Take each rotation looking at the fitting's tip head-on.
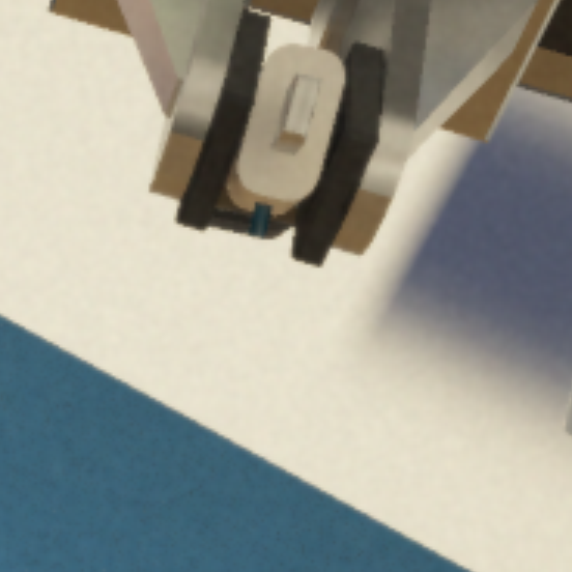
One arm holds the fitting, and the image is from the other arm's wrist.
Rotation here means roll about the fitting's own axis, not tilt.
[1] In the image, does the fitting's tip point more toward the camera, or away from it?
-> Toward
